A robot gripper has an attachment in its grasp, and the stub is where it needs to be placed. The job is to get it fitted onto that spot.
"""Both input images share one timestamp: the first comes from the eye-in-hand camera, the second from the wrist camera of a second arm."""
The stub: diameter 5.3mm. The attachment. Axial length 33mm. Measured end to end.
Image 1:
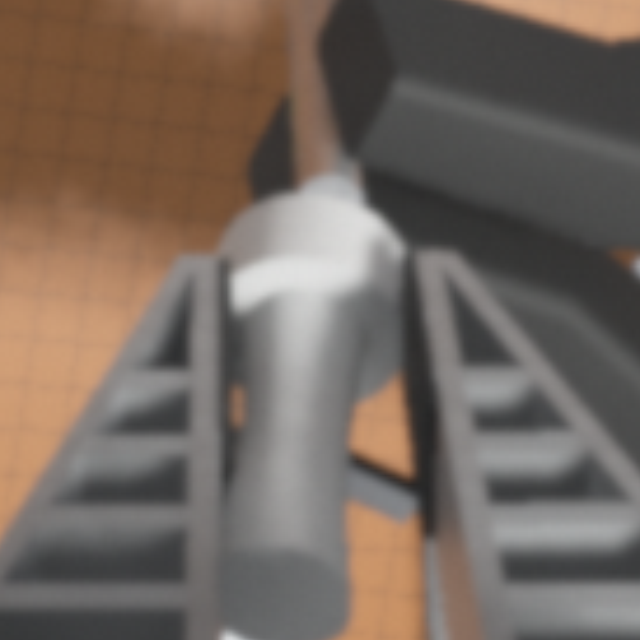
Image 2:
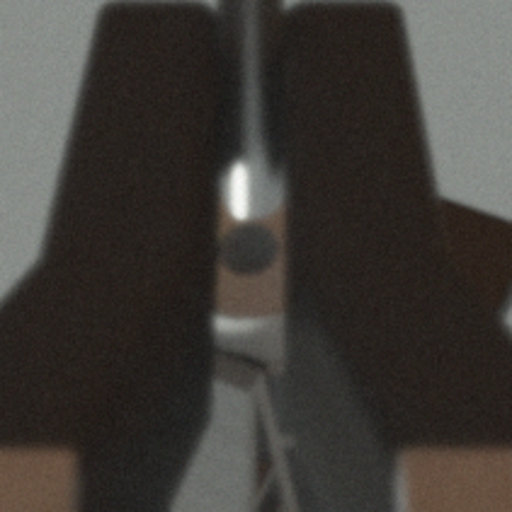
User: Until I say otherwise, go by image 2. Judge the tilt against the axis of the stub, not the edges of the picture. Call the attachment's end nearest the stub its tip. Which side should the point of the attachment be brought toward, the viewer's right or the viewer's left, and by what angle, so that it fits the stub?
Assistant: The viewer's right, 6.8°
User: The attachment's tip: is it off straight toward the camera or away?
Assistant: Toward, by 3.2°.
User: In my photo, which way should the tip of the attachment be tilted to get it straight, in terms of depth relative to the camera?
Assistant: Away from the camera
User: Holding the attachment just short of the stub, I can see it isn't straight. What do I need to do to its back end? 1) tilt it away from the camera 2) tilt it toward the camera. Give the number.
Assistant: 2
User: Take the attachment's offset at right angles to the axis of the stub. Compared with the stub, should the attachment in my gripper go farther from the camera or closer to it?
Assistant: It should go closer to the camera.
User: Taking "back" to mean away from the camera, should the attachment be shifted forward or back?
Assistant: forward
